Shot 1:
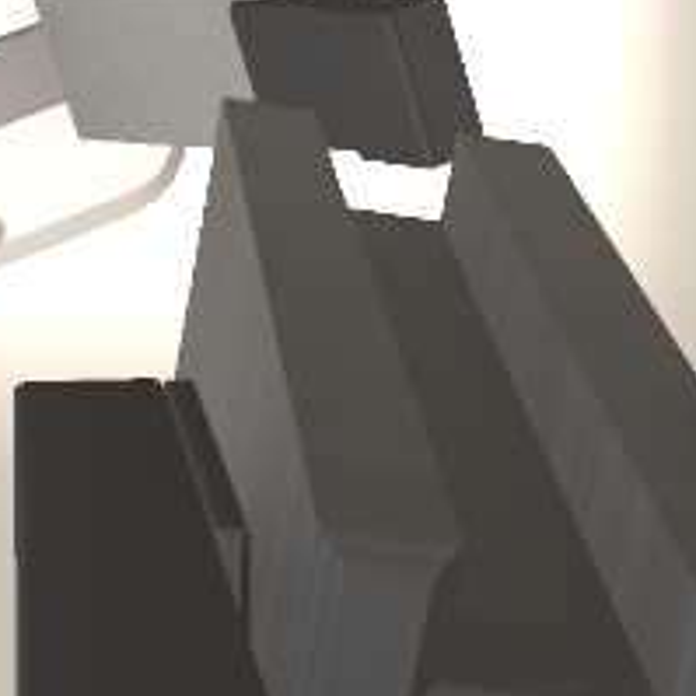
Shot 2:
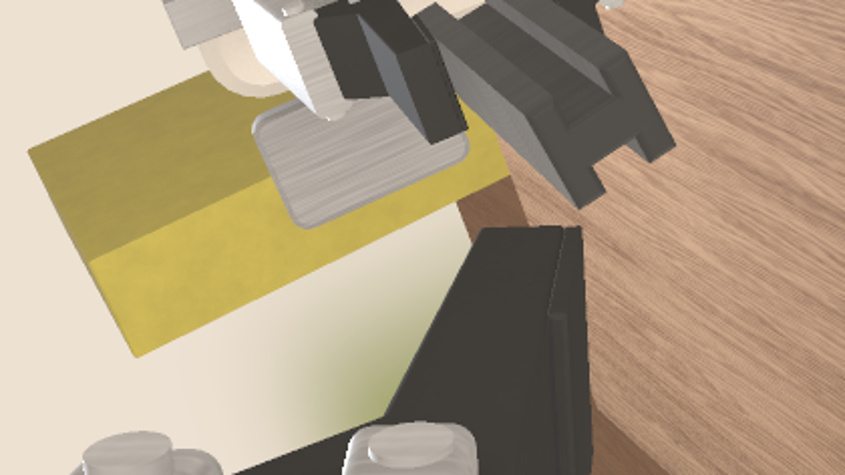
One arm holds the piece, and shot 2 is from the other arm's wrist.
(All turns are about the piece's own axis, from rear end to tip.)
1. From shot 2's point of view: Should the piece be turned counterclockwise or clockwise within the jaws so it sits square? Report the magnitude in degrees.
clockwise, 9°
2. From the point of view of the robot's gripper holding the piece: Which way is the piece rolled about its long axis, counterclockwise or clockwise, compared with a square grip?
clockwise
